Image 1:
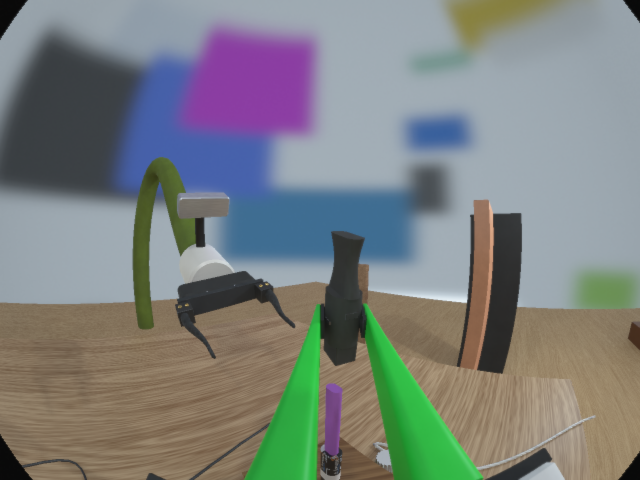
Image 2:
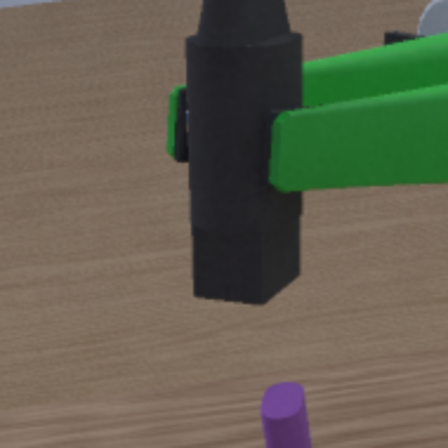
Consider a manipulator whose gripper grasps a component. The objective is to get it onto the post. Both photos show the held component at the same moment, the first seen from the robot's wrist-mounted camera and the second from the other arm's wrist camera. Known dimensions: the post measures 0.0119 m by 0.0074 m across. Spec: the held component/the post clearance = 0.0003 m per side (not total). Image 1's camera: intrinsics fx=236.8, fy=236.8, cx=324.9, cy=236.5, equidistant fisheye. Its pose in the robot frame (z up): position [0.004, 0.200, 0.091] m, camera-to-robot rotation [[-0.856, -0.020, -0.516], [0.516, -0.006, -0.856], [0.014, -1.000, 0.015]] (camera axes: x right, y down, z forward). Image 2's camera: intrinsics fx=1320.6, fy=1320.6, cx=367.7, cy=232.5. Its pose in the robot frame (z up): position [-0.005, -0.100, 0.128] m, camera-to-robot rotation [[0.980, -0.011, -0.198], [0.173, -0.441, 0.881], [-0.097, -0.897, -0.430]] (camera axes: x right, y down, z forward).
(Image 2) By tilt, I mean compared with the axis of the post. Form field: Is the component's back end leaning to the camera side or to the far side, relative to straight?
The back end leans 8° to the far side.

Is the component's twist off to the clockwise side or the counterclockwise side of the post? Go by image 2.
clockwise

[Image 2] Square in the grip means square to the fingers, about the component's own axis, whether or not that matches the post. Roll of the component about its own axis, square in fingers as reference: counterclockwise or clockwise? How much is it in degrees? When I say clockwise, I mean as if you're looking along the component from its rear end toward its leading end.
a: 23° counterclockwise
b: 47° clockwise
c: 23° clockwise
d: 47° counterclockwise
a

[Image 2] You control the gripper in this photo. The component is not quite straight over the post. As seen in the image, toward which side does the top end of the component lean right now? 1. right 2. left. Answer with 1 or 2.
1

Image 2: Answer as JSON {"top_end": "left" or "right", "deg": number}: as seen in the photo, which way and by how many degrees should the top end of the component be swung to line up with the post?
{"top_end": "left", "deg": 7}

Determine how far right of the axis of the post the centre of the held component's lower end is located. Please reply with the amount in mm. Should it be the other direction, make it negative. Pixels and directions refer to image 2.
-3

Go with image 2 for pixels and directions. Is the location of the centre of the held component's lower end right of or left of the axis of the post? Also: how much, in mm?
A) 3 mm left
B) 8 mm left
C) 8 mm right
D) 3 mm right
A
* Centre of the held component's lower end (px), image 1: (339, 355)
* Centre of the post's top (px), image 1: (334, 387)
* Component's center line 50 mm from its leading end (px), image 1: (344, 277)
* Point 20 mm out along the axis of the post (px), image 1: (334, 361)
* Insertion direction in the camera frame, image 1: [-0.01, 1.00, -0.02]
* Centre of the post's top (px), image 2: (282, 399)
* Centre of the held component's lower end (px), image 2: (248, 286)
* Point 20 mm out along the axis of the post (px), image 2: (267, 302)
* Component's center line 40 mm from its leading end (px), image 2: (244, 55)
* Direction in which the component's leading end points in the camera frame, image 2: [-0.01, 0.96, 0.29]
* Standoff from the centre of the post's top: 23 mm
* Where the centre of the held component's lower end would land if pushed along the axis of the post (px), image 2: (265, 400)
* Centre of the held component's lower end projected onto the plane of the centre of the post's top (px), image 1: (337, 386)

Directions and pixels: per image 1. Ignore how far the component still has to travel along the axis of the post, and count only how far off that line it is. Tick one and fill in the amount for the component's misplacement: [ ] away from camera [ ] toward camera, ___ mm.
Away from camera, 2 mm

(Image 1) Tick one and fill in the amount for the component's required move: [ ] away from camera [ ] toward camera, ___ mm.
Toward camera, 2 mm
